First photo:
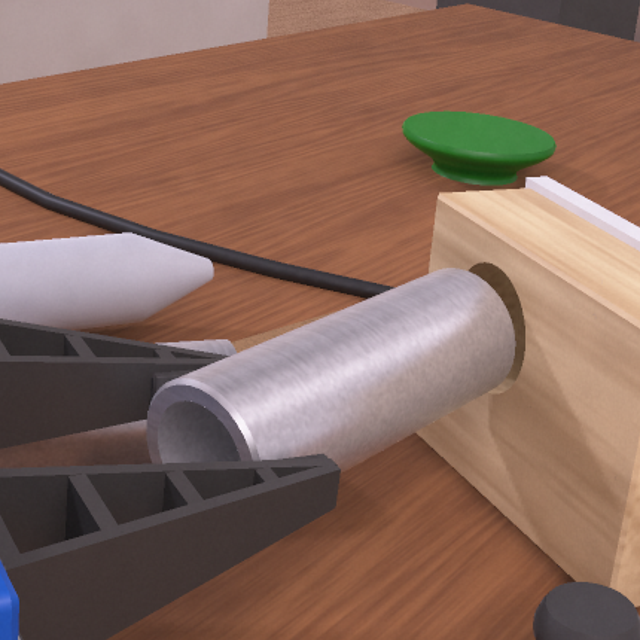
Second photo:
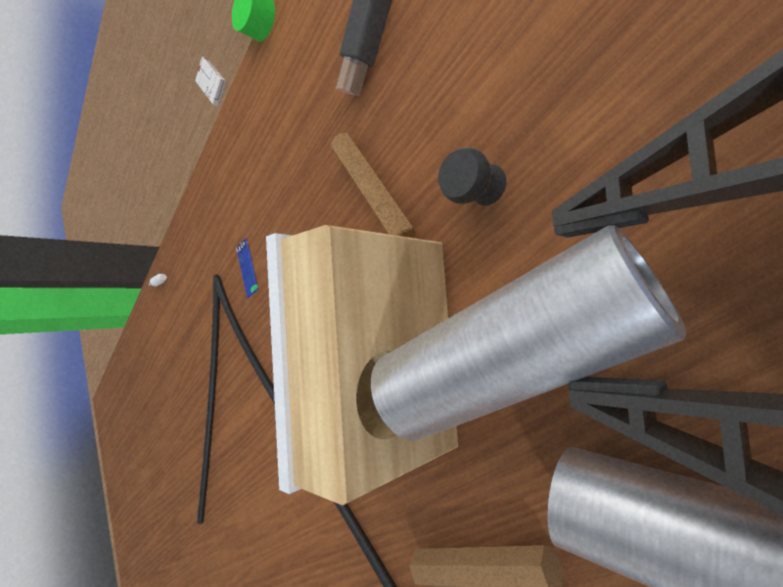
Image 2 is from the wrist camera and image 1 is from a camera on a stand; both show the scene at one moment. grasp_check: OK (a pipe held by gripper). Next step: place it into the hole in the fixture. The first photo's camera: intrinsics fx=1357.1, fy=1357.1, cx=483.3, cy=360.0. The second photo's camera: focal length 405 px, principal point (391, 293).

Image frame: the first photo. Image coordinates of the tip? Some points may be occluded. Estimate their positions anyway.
(460, 331)
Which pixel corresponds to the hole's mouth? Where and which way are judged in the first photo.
(488, 328)
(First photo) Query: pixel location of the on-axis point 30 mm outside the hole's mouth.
(369, 342)
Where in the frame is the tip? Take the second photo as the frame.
(404, 395)
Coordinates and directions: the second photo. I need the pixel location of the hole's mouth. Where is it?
(388, 394)
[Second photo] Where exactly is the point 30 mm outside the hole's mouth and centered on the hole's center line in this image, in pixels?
(462, 401)
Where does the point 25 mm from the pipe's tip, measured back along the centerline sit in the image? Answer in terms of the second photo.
(463, 367)
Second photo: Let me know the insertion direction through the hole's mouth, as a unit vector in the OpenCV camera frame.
[-0.73, 0.09, 0.67]
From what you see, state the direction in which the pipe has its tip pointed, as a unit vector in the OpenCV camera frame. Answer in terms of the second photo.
[-0.67, 0.47, 0.57]
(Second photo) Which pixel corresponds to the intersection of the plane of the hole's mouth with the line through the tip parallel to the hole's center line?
(388, 393)
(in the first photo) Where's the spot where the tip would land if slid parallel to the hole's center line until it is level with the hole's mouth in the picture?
(489, 328)
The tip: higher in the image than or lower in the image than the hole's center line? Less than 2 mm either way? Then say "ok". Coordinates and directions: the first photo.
ok
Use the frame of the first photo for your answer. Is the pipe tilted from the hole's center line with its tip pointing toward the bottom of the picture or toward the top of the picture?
Up
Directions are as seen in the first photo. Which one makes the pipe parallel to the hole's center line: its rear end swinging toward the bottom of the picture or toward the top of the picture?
Up
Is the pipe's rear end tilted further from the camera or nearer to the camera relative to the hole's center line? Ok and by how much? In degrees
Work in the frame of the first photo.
20° nearer
